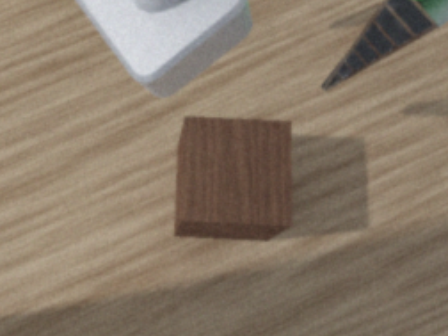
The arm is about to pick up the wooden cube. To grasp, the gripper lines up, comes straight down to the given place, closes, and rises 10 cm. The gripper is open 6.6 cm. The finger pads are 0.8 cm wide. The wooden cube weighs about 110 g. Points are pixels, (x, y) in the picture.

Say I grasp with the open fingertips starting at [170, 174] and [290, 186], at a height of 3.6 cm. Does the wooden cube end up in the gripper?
Yes
